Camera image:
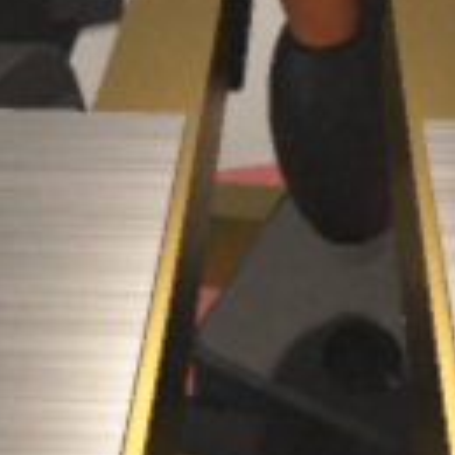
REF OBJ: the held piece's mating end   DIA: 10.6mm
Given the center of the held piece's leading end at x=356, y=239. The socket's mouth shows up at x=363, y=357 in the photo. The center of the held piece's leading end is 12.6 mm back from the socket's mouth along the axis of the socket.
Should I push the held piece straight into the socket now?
No. Tilt the held piece's rear end 9° right, pivoting on its leading end. Move the held piece 1.8 mm right and 8.6 mm closer to the camera. Then slide it straight in.
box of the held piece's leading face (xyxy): [323, 214, 389, 267]
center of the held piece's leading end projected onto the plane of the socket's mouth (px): x=353, y=306
